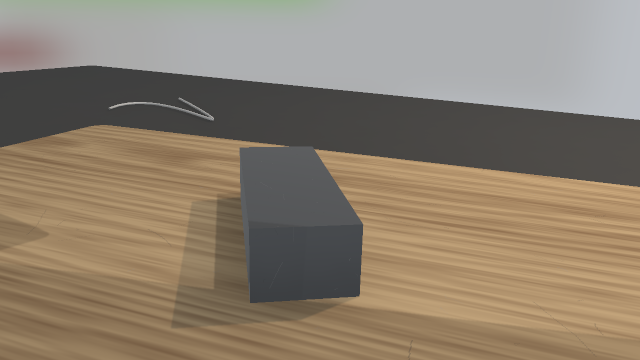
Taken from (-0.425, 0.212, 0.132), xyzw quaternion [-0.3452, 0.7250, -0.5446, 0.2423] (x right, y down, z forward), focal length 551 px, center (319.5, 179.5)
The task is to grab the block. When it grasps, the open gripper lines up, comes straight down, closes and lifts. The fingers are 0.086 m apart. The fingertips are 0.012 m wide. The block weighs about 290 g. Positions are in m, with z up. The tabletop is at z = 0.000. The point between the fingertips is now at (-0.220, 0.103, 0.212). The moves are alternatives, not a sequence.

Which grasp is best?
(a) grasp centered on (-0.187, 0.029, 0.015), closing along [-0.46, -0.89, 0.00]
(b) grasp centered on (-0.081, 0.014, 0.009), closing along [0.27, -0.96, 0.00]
(a)

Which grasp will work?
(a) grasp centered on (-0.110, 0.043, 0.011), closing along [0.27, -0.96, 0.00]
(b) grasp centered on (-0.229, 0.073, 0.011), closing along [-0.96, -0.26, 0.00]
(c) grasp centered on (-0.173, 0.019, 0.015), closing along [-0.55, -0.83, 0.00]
(c)

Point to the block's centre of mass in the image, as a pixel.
(288, 207)

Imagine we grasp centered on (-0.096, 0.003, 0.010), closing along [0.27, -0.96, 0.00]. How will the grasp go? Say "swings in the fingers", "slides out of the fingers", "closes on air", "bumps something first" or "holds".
slides out of the fingers

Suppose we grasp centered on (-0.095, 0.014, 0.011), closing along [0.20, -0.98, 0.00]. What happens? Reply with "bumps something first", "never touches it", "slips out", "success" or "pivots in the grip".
slips out

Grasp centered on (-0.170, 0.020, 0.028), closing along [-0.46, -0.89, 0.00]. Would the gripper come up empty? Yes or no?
No

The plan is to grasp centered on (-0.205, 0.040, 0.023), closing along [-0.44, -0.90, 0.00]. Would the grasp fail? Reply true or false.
false

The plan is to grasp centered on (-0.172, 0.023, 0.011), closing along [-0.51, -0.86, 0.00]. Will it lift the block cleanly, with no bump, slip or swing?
Yes

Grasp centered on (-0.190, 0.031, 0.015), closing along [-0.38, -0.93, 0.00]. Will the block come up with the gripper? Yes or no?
Yes
